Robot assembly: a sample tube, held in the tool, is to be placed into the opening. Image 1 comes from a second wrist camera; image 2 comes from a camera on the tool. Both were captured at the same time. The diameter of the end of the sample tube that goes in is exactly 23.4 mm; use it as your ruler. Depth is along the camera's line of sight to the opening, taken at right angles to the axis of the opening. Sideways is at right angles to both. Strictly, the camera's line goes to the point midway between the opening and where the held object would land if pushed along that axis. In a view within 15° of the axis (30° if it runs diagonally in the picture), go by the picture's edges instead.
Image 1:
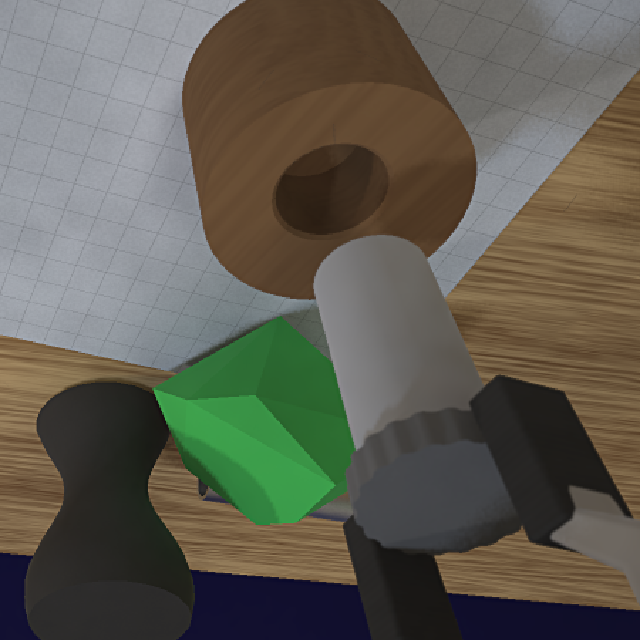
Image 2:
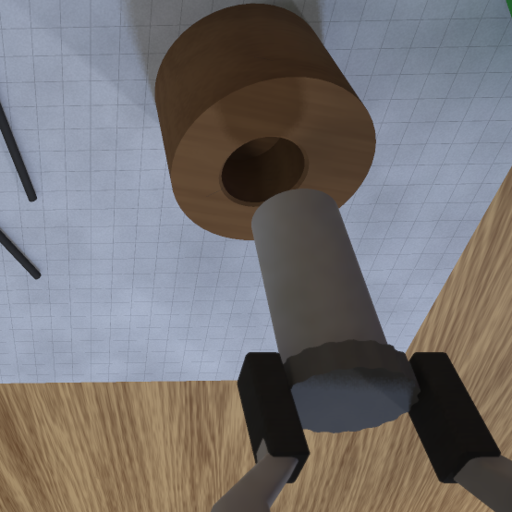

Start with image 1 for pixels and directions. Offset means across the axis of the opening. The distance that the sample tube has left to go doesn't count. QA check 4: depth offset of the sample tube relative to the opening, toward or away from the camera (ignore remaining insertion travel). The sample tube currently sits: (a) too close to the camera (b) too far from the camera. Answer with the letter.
b
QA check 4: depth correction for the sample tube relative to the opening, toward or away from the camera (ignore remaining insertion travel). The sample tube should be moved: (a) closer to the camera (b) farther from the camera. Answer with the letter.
a
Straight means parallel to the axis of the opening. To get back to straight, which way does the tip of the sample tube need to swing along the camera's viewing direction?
Toward the camera
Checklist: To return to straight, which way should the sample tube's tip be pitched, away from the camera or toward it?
The tip should be pitched 5° toward the camera.
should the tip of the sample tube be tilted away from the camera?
no
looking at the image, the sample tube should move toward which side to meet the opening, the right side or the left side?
the left side
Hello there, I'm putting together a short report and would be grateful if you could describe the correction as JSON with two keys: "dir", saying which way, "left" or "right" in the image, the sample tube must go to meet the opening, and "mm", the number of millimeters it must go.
{"dir": "left", "mm": 1.1}
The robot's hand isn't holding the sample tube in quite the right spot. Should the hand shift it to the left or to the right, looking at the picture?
It should shift it to the left.
